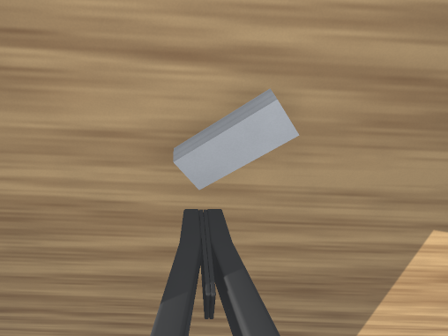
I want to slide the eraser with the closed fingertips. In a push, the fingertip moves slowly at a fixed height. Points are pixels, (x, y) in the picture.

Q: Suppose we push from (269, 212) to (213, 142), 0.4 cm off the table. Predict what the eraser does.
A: It slides, and turns clockwise by about 35° (seen from above).

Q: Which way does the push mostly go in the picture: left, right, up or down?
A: up
